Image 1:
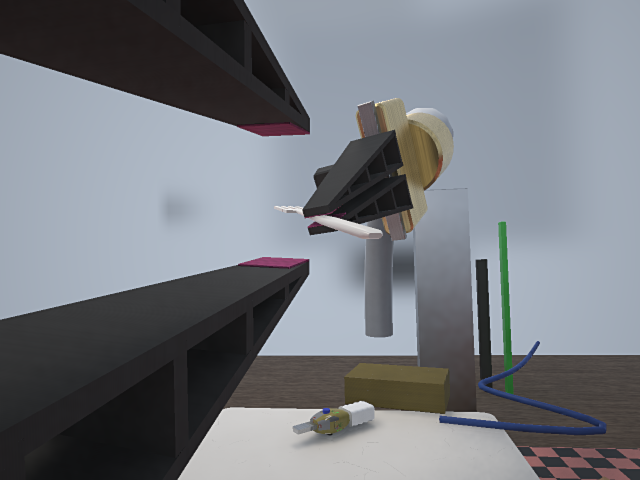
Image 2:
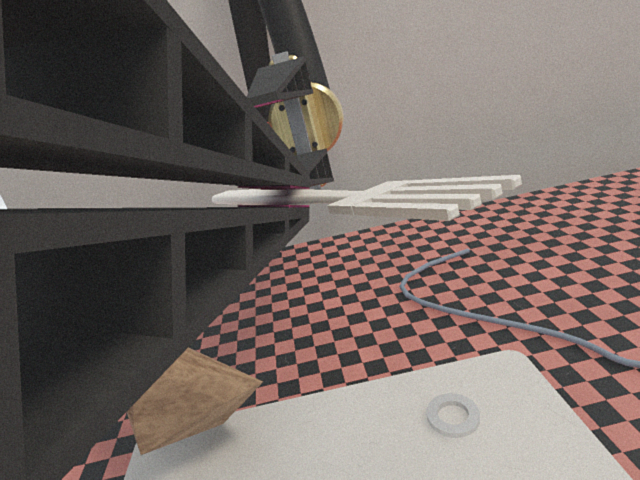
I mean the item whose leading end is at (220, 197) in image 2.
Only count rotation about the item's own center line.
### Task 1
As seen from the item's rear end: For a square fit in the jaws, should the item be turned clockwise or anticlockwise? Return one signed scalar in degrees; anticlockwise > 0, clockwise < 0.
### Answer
-19
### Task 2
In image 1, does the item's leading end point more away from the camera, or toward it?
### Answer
Toward
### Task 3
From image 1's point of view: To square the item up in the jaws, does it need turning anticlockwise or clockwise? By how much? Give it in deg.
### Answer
19° anticlockwise
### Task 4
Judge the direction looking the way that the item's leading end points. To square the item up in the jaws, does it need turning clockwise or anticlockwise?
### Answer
Clockwise
